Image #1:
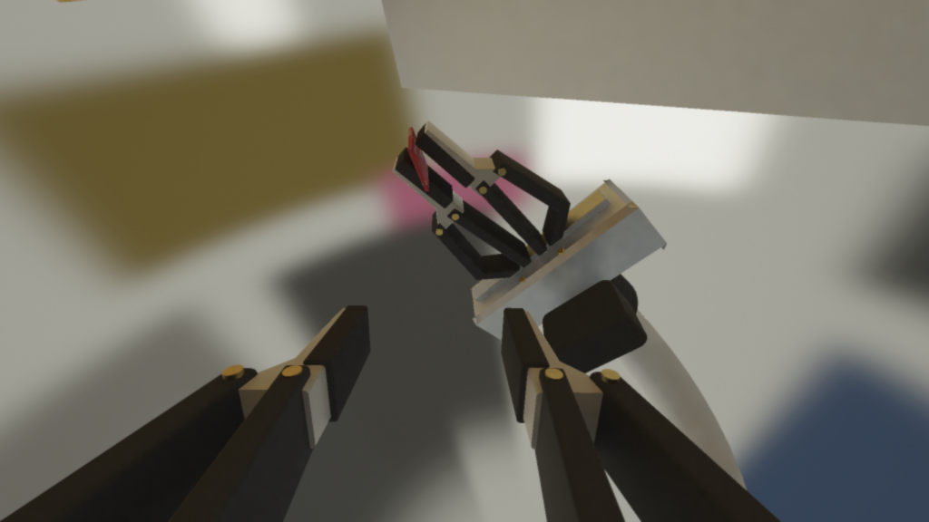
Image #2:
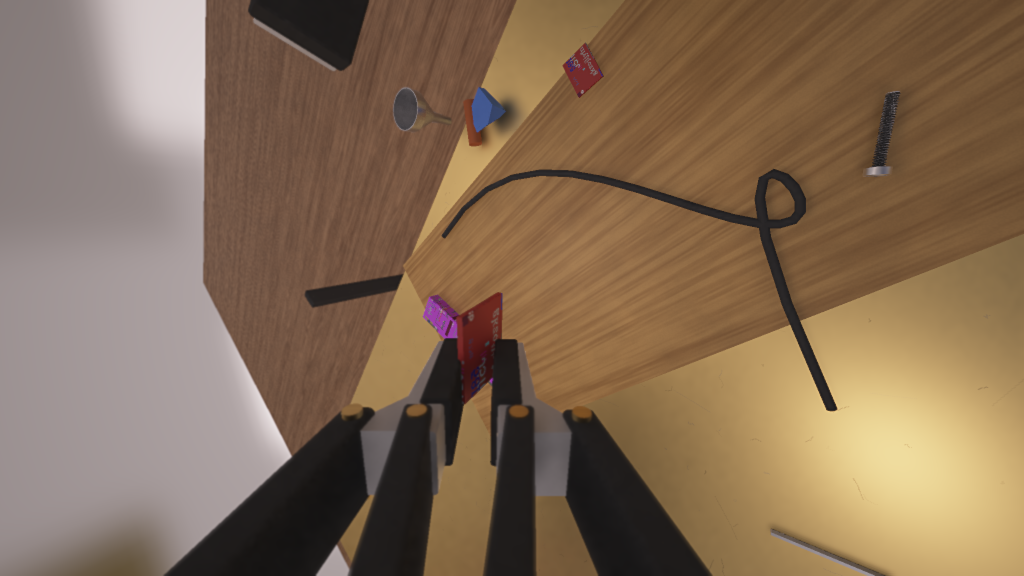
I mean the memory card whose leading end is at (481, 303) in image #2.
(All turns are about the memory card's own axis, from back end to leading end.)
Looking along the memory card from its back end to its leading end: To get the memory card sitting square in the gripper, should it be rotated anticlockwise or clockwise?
clockwise

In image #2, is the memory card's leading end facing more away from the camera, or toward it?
toward
